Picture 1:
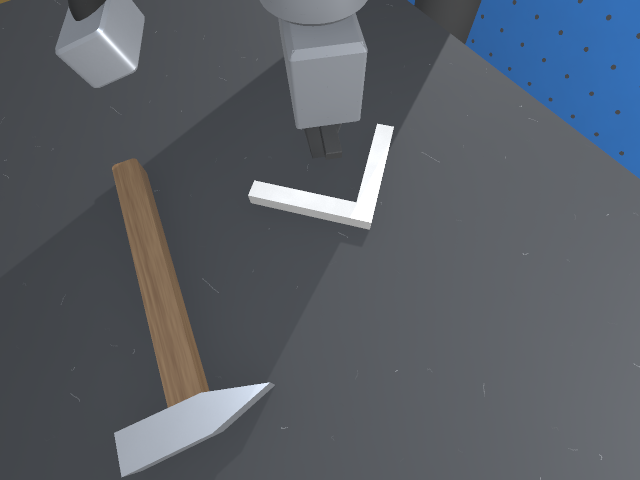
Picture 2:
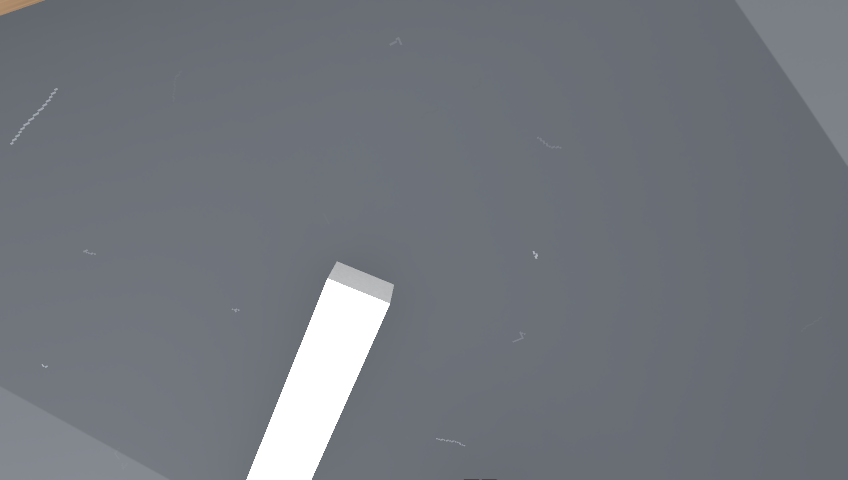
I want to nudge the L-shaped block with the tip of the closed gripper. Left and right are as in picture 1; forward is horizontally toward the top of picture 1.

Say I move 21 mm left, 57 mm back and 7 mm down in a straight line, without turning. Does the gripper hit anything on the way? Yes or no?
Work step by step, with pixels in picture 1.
Path of the gripper's tip: (319, 154) to (294, 215)
Height above the table: 7 mm to 0 mm
After 34 mm, a finger hits the L-shaped block at (297, 189).
Answer: Yes
